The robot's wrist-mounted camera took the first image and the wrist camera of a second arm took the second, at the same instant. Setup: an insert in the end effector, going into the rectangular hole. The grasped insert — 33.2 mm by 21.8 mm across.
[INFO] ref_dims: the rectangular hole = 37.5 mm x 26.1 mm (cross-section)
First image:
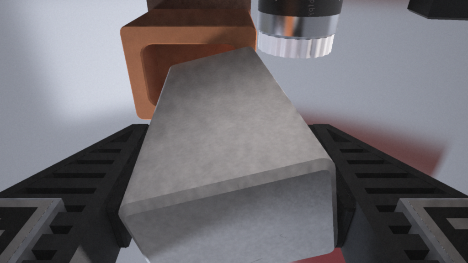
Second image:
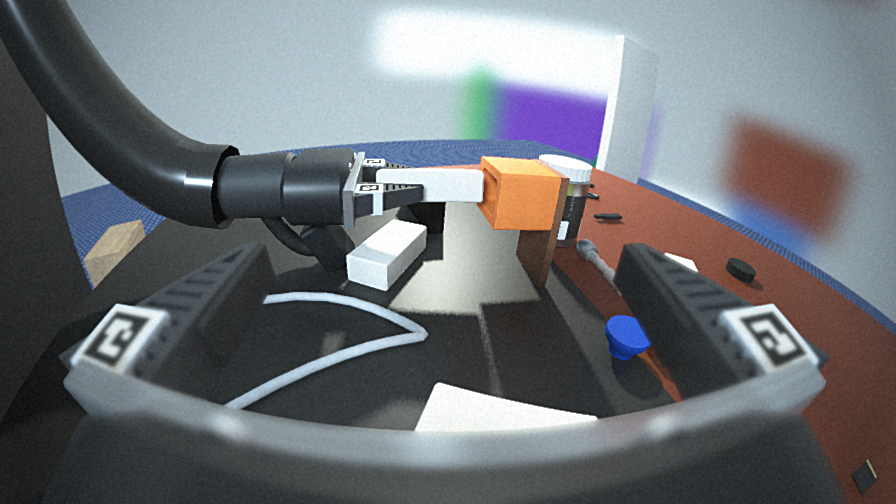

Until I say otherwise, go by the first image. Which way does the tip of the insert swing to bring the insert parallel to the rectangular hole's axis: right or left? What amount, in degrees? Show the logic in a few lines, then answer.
Tip at (217,81)
50 mm back along its center line: (227,153)
If it were straight, that would be at (208,159)
The difference has a component of 16.2 px right
At about 4.17 px/mm, that's 16.2 / 4.17 = 3.9 mm
Its tail end leans asin(3.9 / 50) = 4° that way, so its tip points left
So: Right, 4°
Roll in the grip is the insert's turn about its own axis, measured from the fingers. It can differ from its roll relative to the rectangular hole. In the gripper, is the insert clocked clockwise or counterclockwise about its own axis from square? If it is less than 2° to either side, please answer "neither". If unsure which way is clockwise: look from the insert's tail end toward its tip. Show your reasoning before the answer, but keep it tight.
Across its tip, its midline runs from (179,90) to (255,72)
Square in the fingers, that would run from (178,82) to (255,80)
So it's rolled about 13° counterclockwise
So: Counterclockwise
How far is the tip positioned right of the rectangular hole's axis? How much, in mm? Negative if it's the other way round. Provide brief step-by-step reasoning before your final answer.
Tip at (217,81), rectangular hole at (191,77)
Gap along the axis ≈ 3.3 mm
Pushed straight in, it lands at (217,78)
Its miss has a component of 25.5 px right
Scale that way ≈ 2.48 px/mm
Offset = 25.5 / 2.48 = 10.3 mm
So: 10.3
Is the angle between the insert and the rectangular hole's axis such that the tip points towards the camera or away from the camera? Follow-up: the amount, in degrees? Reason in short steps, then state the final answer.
Tip at (217,81)
50 mm back along its center line: (227,153)
If it were straight, that would be at (208,159)
The difference has a component of 9.6 px towards the camera
At about 3.38 px/mm, that's 9.6 / 3.38 = 2.8 mm
Its tail end leans asin(2.8 / 50) = 3° that way, so its tip points away from the camera
So: Away, 3°
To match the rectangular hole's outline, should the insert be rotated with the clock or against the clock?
with
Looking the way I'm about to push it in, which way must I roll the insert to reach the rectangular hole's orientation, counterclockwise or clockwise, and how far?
Clockwise, 13°.
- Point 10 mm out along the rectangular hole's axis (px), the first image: (188,86)
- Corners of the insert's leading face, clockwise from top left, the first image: (172,67), (250,48), (259,94), (187,112)
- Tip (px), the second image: (479,185)
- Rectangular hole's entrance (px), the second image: (487,190)
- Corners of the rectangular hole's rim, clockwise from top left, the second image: (482,166), (497,181), (492,217), (479,199)
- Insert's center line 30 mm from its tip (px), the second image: (438,184)
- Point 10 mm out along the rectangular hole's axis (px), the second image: (474,190)
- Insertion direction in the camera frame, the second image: [0.99, -0.01, 0.17]
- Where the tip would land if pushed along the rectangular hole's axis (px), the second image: (483,185)
